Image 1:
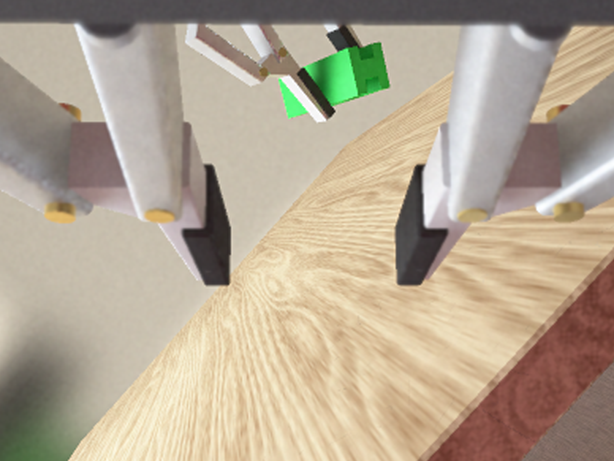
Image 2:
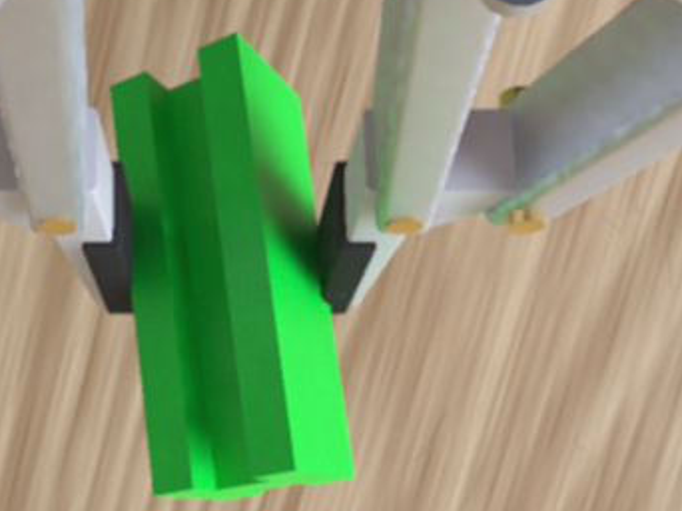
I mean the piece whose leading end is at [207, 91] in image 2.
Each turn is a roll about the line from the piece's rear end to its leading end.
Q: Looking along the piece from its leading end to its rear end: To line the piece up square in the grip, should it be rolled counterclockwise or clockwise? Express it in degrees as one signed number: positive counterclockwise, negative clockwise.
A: +29
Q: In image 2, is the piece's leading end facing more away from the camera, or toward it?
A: away
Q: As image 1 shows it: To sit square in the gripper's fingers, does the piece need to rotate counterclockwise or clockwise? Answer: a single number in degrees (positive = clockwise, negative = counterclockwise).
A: -29
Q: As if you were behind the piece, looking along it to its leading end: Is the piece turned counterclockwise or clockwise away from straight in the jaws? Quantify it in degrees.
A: counterclockwise, 29 degrees
